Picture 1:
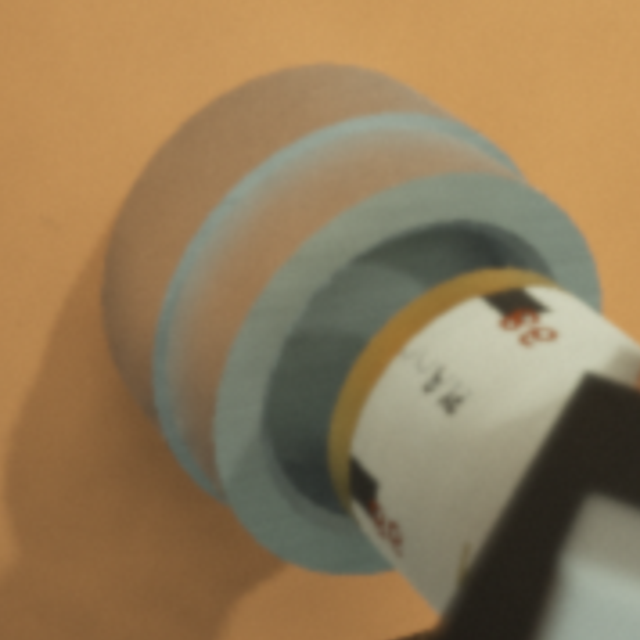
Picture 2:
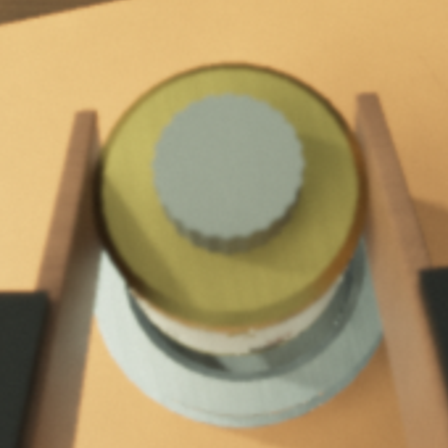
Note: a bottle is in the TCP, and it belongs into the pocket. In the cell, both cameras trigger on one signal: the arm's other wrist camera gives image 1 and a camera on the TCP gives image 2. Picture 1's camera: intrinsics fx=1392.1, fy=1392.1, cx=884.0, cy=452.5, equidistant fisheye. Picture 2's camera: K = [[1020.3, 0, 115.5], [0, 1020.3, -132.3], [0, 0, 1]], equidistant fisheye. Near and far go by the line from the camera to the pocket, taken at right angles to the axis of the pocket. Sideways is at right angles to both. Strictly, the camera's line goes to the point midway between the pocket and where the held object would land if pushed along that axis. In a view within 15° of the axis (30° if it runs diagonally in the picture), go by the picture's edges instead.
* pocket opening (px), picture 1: (421, 385)
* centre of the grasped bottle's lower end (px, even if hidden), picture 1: (458, 405)
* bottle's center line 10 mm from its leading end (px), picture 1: (499, 442)
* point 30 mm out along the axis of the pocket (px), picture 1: (542, 499)
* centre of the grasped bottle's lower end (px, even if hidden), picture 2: (235, 252)
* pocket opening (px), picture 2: (243, 262)
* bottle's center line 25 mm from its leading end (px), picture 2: (232, 224)
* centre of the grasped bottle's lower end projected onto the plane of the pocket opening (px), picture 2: (235, 260)
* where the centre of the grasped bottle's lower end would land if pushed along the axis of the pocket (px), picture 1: (427, 375)

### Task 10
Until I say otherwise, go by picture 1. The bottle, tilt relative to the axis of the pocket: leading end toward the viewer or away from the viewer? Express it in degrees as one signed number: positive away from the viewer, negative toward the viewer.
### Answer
0

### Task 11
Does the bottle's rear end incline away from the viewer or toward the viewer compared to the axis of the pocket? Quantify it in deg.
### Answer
0°
